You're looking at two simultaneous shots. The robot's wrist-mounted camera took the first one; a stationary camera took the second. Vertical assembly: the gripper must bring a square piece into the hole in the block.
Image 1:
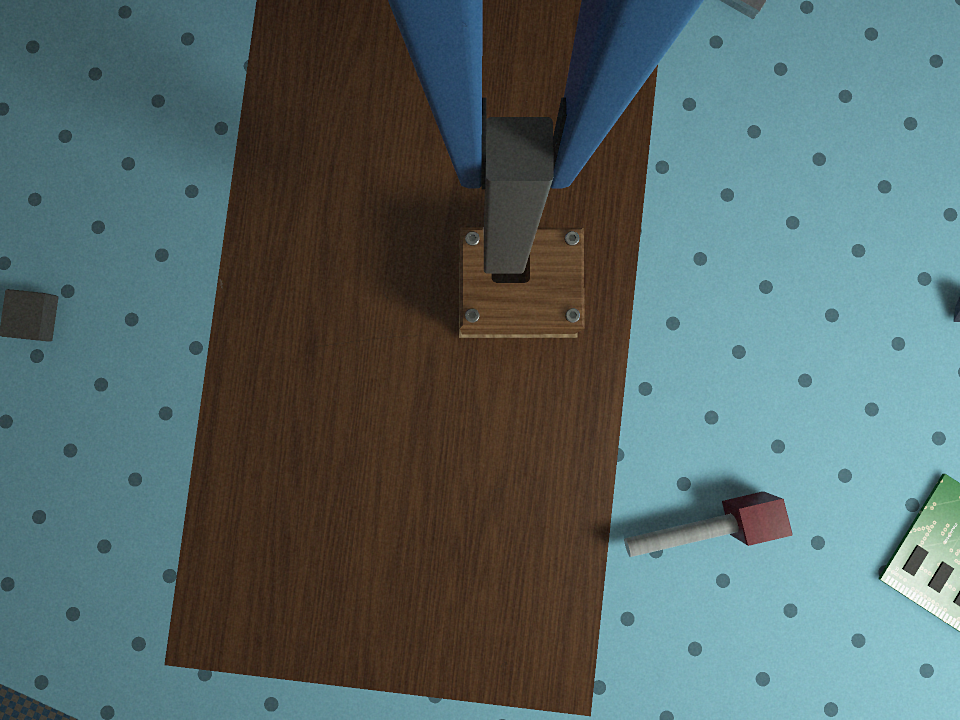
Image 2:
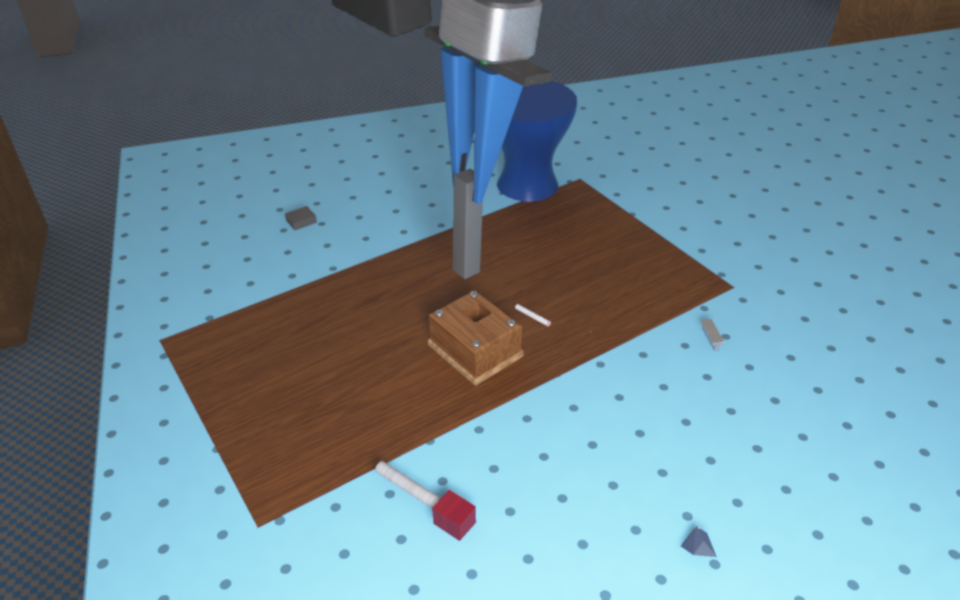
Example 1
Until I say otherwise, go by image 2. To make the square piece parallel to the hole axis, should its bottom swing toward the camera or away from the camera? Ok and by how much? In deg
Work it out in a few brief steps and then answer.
If it were straight, the square piece would be seen about 52° from end-on
It's seen about 53° from end-on
Its rear end leans 53 - 52 = 1° away from the camera, so its bottom points toward the camera
=> Away, 1 degree
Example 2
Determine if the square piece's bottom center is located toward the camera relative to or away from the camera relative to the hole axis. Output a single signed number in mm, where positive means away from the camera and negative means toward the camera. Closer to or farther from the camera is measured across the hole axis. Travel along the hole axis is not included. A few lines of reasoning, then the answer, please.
Image 2: bottom at (466, 270), hole at (476, 312)
Image 1: bottom at (503, 253), hole at (510, 263)
Let g be the gap along the axis, d the offset away from image 2's camera, and s the offset to the right in image 2
s ≈ -7.0 mm
In image 2 it looks 29.9 mm out along the axis: 0.75 g + 0.66 d + 0.01 s = 29.9
In image 1 it looks -3.3 mm across the axis (right is positive): -0.91 d + 0.42 s = -3.3
Solving: g = 39.6 mm, d = 0.4 mm
=> +0.4
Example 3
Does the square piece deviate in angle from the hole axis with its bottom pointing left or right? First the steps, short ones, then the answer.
Bottom at (466, 270)
50 mm back along its center line: (467, 210)
If it were straight, that would be at (464, 212)
The difference has a component of 3.2 px right
At about 1.48 px/mm, that's 3.2 / 1.48 = 2.2 mm
Its rear end leans asin(2.2 / 50) = 3° that way, so its bottom points left
=> Left
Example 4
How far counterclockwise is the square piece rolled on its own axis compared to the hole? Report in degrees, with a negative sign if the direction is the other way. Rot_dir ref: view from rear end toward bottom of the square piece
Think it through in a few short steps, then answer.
Across its bottom, its midline runs from (458, 274) to (474, 266)
Matched to the hole, that would run from (458, 274) to (474, 266)
So it's rolled about 0°
=> 0
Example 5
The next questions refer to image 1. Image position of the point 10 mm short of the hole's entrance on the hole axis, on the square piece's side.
(512, 258)
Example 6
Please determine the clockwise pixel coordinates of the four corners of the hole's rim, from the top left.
(491, 244), (529, 244), (530, 282), (491, 282)
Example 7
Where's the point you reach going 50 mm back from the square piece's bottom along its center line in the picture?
(512, 198)
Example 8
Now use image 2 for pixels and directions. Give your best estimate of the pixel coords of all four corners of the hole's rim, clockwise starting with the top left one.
(461, 311), (478, 302), (492, 313), (475, 322)
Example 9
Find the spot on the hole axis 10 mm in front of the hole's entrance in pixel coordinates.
(476, 302)
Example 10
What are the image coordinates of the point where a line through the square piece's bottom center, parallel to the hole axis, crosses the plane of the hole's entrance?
(467, 312)
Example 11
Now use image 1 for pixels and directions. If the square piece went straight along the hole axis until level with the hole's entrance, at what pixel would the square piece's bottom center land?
(500, 275)
